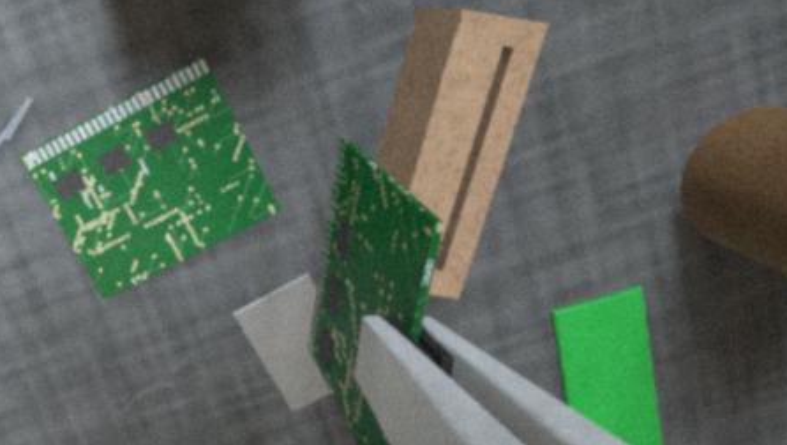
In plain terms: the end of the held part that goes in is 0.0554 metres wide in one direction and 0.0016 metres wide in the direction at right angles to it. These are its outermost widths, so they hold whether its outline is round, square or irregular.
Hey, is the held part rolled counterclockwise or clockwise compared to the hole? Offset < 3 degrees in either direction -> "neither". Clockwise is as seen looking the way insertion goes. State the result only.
Counterclockwise
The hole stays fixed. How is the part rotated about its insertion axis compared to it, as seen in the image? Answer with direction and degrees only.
counterclockwise 8 degrees
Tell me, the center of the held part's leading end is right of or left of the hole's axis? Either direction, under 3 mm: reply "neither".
Left
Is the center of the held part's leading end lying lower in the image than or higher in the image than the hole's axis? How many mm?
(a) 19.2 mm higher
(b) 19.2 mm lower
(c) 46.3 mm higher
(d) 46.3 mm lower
b
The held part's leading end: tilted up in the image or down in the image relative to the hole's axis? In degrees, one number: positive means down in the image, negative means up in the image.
-7
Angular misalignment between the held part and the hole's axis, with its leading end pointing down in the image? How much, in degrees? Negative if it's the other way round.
-7
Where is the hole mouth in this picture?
(471, 163)
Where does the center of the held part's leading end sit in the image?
(326, 248)
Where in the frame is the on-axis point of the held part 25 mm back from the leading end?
(363, 300)
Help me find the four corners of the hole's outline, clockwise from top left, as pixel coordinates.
(503, 45), (513, 47), (442, 272), (432, 270)
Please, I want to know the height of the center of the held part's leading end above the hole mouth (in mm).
7.1 mm
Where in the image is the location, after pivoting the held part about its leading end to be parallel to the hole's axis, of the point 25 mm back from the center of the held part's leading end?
(367, 288)
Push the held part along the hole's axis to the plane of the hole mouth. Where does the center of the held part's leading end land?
(316, 238)
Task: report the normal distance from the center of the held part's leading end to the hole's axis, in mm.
40.5 mm
